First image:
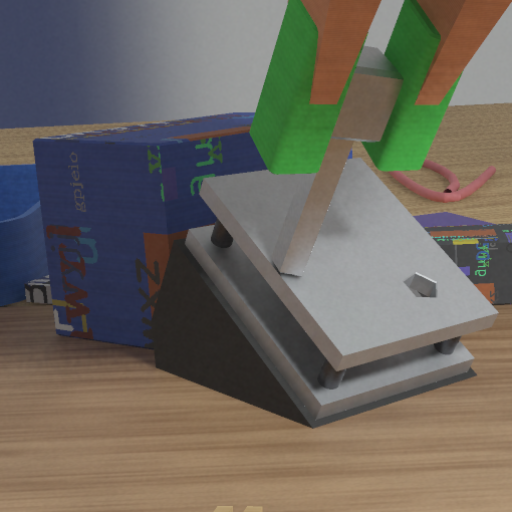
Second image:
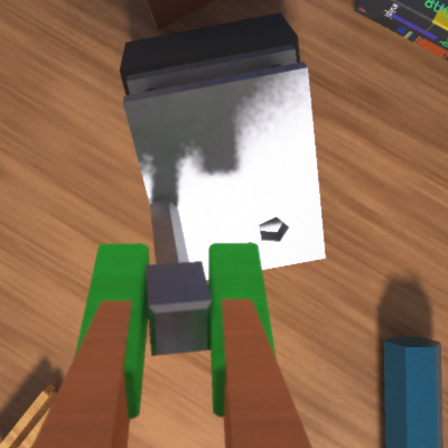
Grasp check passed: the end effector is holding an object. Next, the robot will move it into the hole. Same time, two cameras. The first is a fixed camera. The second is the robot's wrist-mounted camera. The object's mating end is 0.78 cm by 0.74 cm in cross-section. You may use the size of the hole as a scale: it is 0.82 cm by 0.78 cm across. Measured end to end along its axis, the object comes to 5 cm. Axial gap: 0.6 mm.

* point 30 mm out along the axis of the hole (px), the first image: [470, 181]
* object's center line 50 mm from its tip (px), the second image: [181, 332]
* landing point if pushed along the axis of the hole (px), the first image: [288, 268]
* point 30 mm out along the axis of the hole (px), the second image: [294, 304]
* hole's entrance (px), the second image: [273, 230]
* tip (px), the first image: [288, 266]
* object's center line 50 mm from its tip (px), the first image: [367, 56]
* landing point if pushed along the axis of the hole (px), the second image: [163, 209]
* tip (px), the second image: [163, 210]

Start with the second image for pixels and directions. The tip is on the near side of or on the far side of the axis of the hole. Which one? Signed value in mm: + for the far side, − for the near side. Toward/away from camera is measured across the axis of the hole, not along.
-11.8

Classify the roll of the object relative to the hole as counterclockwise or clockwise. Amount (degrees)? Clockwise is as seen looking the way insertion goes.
clockwise, 10 degrees

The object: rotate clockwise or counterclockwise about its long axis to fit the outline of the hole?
counterclockwise
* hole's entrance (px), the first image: [421, 285]
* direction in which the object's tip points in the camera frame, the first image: [-0.38, 0.78, 0.49]

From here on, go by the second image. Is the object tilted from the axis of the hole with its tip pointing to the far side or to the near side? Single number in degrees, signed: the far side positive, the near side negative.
5

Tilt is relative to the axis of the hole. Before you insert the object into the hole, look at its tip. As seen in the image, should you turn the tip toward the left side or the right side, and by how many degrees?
The right side, 5 degrees
